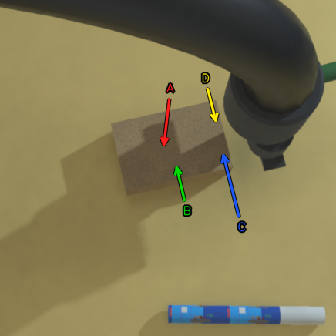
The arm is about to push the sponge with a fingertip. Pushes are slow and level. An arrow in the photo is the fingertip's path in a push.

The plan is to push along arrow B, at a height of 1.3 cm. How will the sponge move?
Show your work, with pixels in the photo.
The push goes from (184, 200) to (176, 167).
In the photo, it goes mostly up.
The center of mass is at (171, 148).
The push's line passes through the center of mass.
Pushing up, through the center of mass, slides it with almost no turn.
Answer: It slides along with almost no turn.
